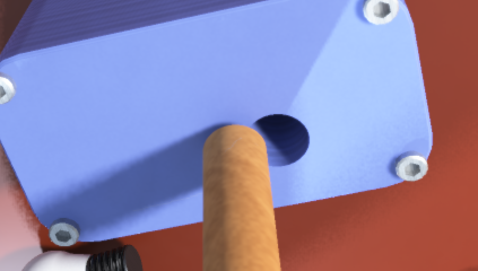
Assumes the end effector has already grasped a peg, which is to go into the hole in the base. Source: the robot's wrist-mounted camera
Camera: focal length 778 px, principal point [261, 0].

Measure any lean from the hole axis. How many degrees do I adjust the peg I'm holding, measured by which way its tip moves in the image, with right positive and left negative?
4°
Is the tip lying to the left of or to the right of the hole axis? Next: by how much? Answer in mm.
8.7 mm left
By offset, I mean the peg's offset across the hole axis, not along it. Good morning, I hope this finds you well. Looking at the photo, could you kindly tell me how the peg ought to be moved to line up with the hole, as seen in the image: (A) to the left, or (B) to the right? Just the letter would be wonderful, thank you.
B
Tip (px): [234, 151]
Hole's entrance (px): [277, 140]
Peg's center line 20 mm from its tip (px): [238, 219]
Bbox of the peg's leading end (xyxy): [203, 125, 266, 176]
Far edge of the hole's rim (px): [277, 166]
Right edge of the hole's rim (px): [309, 140]
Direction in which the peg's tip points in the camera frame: [-0.07, -0.44, 0.90]
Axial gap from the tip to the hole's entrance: 1.9 mm
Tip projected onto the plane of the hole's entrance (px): [234, 145]
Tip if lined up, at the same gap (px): [277, 146]
